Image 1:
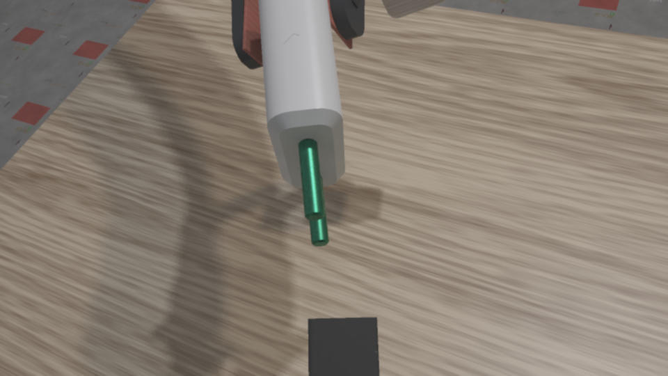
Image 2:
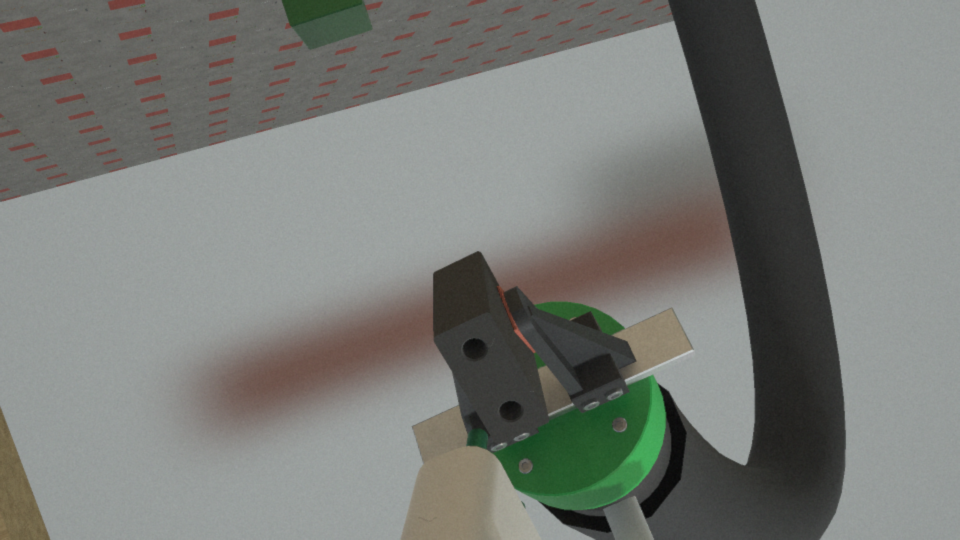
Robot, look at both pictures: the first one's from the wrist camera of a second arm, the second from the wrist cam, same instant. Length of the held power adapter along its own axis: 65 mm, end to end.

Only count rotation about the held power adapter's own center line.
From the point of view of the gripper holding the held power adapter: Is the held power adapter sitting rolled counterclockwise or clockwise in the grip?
Counterclockwise

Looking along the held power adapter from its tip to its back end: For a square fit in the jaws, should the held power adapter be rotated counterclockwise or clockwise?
Counterclockwise

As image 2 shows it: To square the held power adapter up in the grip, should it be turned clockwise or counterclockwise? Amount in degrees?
Clockwise, 25 degrees

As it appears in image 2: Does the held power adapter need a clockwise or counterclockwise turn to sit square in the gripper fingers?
Clockwise
